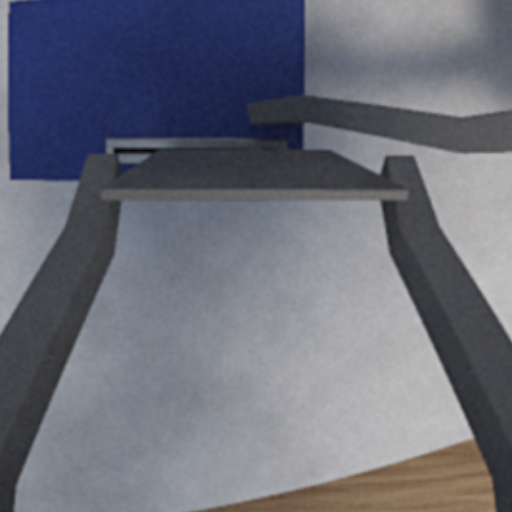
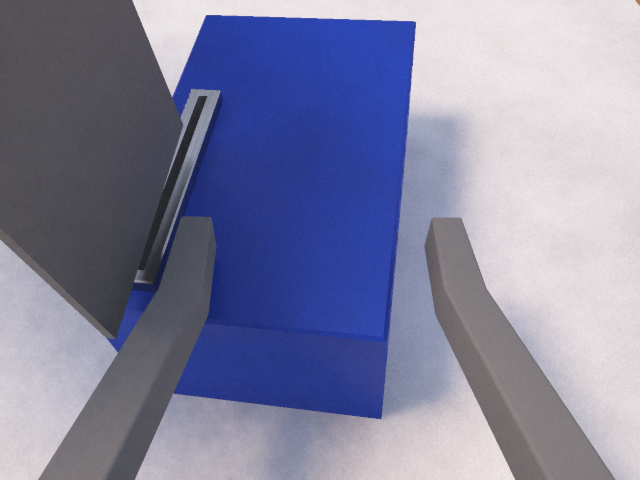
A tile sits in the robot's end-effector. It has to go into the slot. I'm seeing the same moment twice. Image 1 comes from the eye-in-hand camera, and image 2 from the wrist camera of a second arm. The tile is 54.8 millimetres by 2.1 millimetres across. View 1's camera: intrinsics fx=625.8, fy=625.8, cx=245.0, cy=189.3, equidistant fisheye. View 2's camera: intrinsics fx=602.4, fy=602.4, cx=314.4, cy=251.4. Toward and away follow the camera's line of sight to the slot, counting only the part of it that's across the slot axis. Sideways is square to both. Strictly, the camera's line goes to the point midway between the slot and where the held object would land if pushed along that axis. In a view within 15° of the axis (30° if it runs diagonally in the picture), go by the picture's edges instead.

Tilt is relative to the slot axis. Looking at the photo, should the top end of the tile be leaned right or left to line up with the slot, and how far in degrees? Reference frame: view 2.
Right, 3.1°

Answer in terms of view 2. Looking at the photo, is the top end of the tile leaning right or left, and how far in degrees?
Left, 3.1°

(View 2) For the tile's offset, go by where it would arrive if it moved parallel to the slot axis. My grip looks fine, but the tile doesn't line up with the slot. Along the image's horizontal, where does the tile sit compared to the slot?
To the left of it.

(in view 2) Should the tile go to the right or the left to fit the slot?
It should go to the right.

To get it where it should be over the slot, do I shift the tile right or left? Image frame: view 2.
right

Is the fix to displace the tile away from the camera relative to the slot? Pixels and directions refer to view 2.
Yes

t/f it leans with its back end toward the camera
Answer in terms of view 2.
true
